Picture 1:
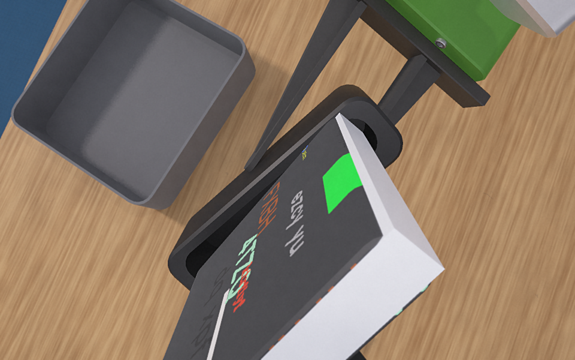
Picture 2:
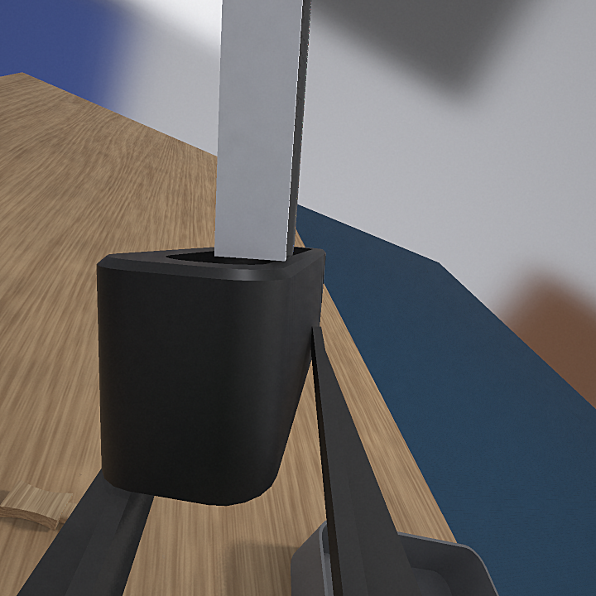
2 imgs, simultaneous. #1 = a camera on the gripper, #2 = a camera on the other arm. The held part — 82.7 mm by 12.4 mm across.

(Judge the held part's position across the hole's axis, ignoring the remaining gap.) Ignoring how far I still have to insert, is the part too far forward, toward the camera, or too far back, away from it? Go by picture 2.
It's too far back.
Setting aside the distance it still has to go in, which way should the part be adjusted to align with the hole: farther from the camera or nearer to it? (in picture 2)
Nearer
